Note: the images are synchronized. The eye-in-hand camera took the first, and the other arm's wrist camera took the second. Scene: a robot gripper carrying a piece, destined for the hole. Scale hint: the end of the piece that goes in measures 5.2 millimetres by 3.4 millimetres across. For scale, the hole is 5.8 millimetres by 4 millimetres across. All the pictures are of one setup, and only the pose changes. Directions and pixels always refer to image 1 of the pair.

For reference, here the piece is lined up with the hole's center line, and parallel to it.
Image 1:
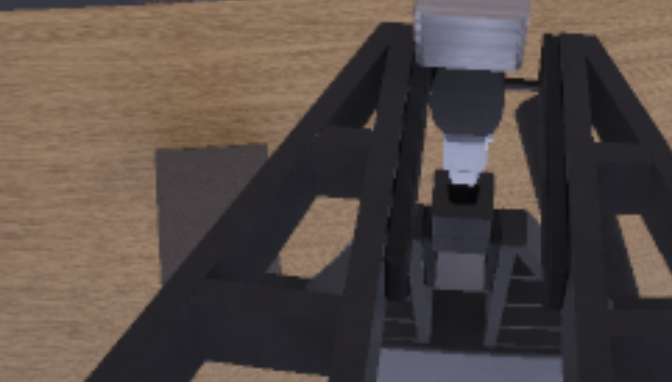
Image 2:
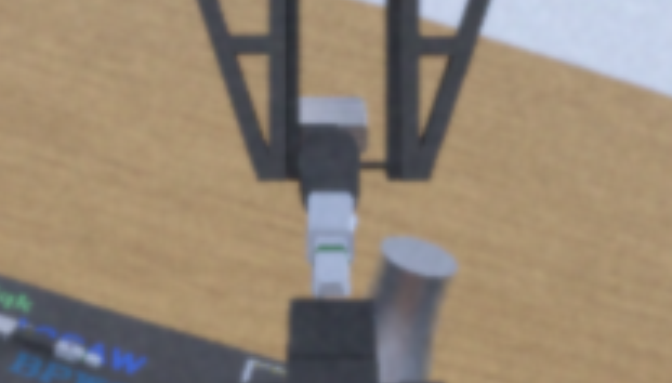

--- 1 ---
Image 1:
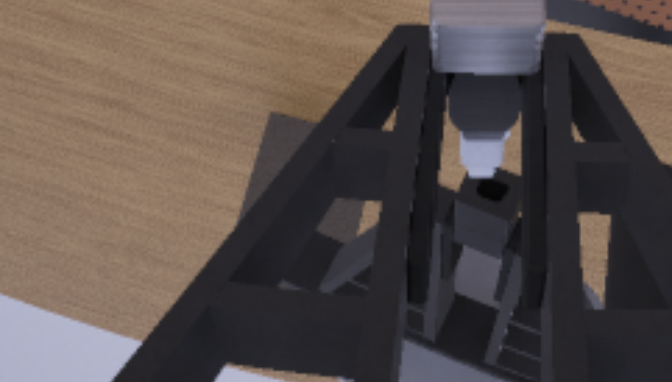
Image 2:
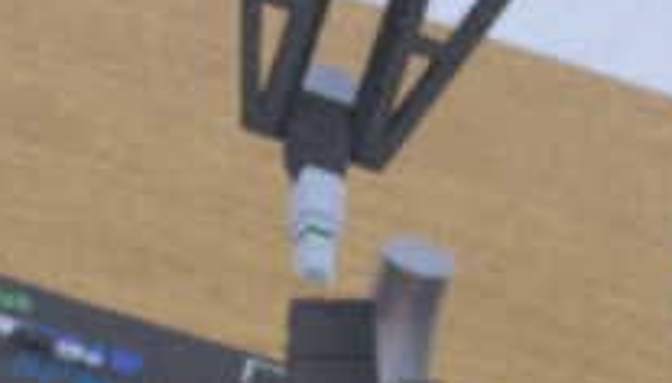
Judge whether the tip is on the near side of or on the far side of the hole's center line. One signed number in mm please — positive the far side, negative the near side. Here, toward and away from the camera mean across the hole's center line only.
-0.8

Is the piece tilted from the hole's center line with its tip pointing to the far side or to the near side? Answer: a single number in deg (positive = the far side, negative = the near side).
5
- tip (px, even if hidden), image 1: [481, 170]
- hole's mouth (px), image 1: [491, 189]
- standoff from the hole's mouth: 10.1 mm

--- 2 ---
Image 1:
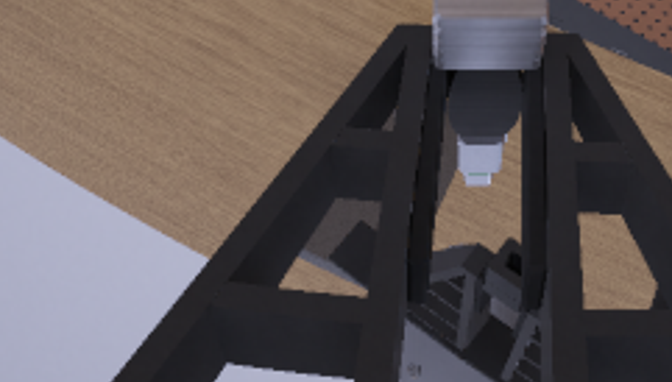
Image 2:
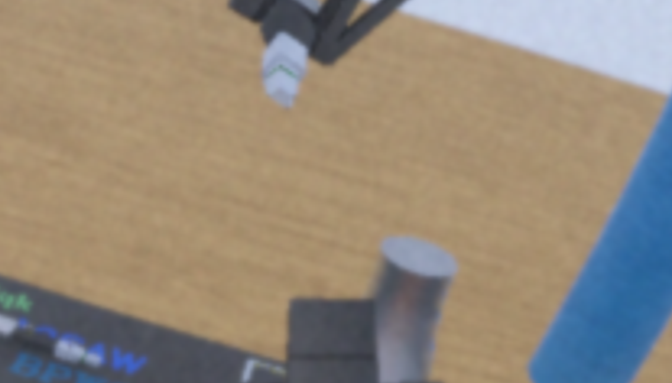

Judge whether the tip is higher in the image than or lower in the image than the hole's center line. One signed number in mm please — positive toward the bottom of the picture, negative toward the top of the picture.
0.5

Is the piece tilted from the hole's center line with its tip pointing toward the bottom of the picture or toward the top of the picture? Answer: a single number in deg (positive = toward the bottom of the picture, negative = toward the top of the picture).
0
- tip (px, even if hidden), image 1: [477, 178]
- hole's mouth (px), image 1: [517, 264]
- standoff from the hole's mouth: 58.8 mm
